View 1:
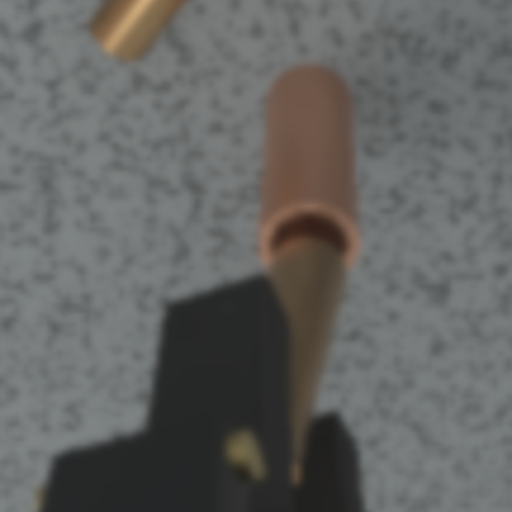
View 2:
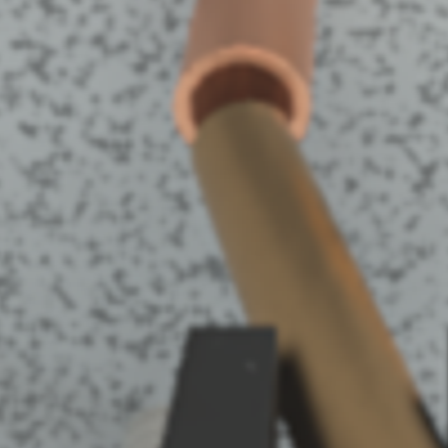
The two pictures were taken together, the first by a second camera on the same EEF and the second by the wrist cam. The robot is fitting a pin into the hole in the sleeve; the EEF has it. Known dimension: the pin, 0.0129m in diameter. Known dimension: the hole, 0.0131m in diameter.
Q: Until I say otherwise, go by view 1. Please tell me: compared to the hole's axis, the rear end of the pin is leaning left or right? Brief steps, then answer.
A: Leading end at (308, 274)
20 mm back along its center line: (291, 324)
If it were straight, that would be at (308, 353)
The difference has a component of 16.4 px left
At about 6.76 px/mm, that's 16.4 / 6.76 = 2.4 mm
Its rear end leans asin(2.4 / 20) = 7° that way, so its leading end points right
Final answer: left
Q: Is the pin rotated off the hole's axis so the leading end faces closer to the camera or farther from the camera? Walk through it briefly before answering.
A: Leading end at (308, 274)
20 mm back along its center line: (291, 324)
If it were straight, that would be at (308, 353)
The difference has a component of 25.9 px closer to the camera
At about 5.08 px/mm, that's 25.9 / 5.08 = 5.1 mm
Its rear end leans asin(5.1 / 20) = 15° that way, so its leading end points farther from the camera
Final answer: farther
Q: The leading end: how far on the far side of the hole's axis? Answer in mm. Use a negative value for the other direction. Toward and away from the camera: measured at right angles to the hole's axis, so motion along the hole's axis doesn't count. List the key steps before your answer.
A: View 1: leading end at (308, 274), hole at (308, 247)
View 2: leading end at (242, 150), hole at (241, 110)
Let g be the gap along the axis, d the offset away from view 1's camera, and s the offset to the right in view 1
s ≈ 0.0 mm
In view 1 it looks 4.4 mm out along the axis: 0.59 g + 0.81 d = 4.4
In view 2 it looks 0.8 mm across the axis (right is positive): -0.97 d - 0.24 s = 0.8
Solving: g = 8.6 mm, d = -0.8 mm
Final answer: -0.8
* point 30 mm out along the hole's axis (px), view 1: (307, 363)
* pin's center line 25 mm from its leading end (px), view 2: (292, 269)
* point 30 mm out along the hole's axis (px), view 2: (221, 255)
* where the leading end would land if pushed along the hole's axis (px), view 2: (247, 112)
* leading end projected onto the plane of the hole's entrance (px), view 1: (308, 243)
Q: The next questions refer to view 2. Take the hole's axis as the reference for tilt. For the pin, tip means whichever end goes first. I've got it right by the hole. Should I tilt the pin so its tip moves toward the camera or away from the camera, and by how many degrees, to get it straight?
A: Tip toward the camera, 3°
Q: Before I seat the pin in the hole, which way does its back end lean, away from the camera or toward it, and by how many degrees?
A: Toward the camera, by 3 degrees.
